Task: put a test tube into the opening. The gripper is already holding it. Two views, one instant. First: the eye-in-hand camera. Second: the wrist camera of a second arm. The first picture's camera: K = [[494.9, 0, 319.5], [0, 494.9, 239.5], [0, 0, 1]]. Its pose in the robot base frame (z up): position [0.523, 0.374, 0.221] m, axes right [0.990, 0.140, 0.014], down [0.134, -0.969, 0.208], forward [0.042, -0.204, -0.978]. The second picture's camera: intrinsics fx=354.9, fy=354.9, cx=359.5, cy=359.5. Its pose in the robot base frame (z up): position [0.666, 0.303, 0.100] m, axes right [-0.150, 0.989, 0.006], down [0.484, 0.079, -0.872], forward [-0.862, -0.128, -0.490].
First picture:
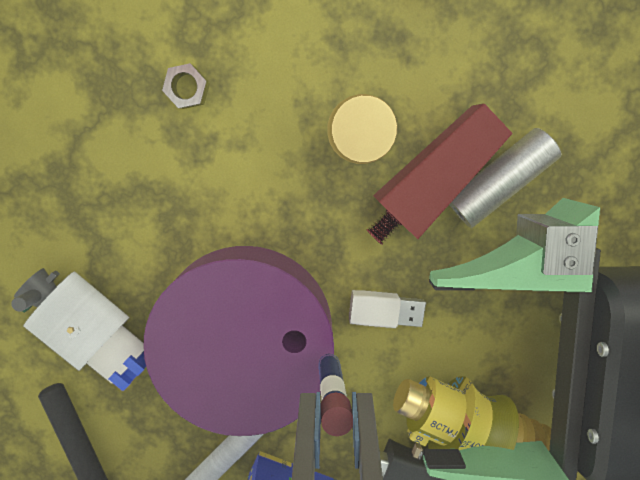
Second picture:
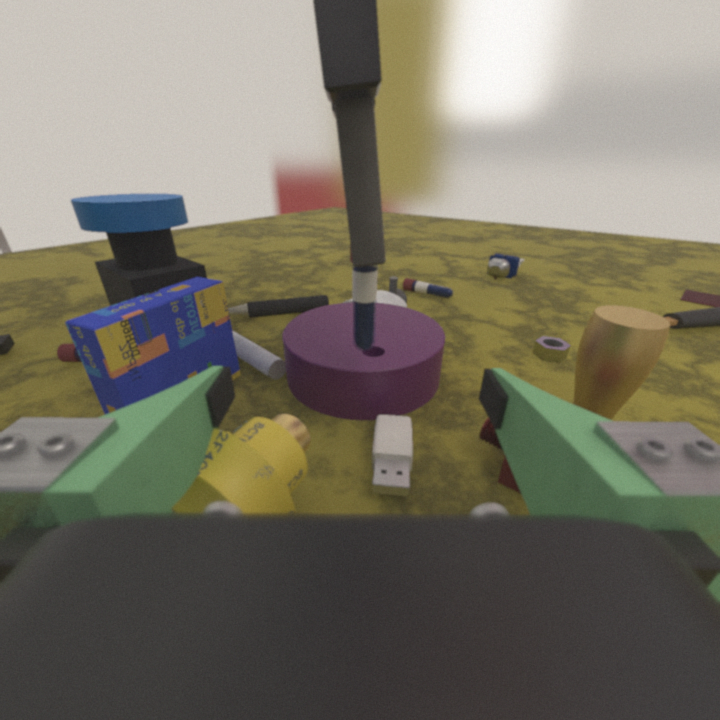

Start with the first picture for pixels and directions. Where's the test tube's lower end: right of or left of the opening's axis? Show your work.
Leading end at (328, 359), opening at (294, 341)
Gap along the axis ≈ 8.2 mm
Pushed straight in, it lands at (327, 351)
Its miss has a component of 33.7 px right
Scale that way ≈ 2.36 px/mm
Offset = 33.7 / 2.36 = 14.3 mm
Answer: right

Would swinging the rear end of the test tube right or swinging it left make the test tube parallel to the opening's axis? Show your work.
Leading end at (328, 359)
30 mm back along its center line: (334, 398)
If it were straight, that would be at (331, 398)
The difference has a component of 3.0 px right
At about 2.87 px/mm, that's 3.0 / 2.87 = 1.0 mm
Its rear end leans asin(1.0 / 30) = 2° that way, so its leading end points left
Answer: left

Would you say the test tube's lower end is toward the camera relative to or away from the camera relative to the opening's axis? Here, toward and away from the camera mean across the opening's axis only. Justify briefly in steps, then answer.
The first picture: leading end at (328, 359), opening at (294, 341)
The second picture: leading end at (363, 349), opening at (373, 351)
Let g be the gap along the axis, d the offset away from the first picture's camera, and s the offset to the right in the first picture
s ≈ 14.2 mm
In the first picture it looks 6.1 mm out along the axis: 0.4 g + 0.91 d - 0.08 s = 6.1
In the second picture it looks 0.5 mm out along the axis: 0.88 g - 0.01 d - 0.47 s = 0.5
Solving: g = 8.2 mm, d = 4.3 mm
Answer: away
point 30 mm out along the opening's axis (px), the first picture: (291, 375)
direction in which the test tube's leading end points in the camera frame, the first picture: [-0.05, -0.21, 0.98]
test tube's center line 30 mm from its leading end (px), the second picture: (364, 276)
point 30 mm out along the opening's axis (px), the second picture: (375, 285)
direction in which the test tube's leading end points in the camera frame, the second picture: [-0.01, 0.85, 0.52]
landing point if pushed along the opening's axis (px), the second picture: (363, 367)

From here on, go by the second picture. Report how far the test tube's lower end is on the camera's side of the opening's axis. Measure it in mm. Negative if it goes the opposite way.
14.3
